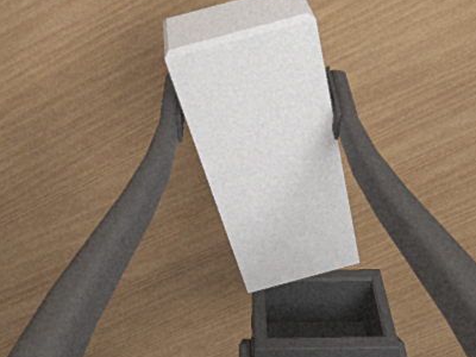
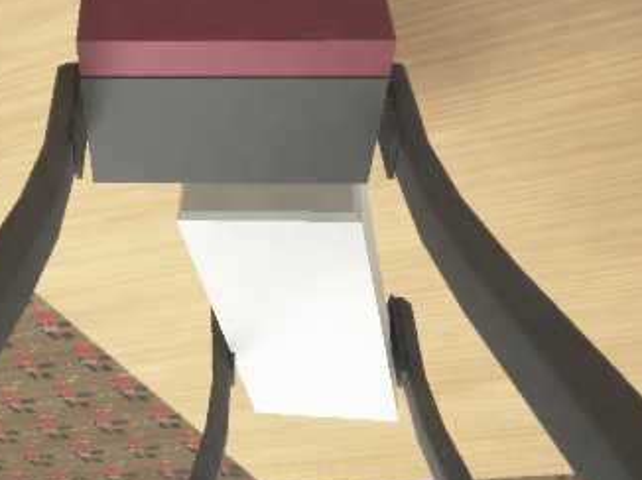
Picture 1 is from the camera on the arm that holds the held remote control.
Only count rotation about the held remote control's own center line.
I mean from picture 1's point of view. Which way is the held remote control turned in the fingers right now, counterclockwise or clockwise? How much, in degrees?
7° counterclockwise

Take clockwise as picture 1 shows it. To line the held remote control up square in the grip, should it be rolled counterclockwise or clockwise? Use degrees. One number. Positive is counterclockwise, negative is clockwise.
-7

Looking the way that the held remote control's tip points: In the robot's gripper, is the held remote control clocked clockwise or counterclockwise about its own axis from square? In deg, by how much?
7° counterclockwise

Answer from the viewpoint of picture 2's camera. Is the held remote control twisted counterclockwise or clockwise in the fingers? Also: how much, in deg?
7° clockwise

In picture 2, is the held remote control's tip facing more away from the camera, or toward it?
toward
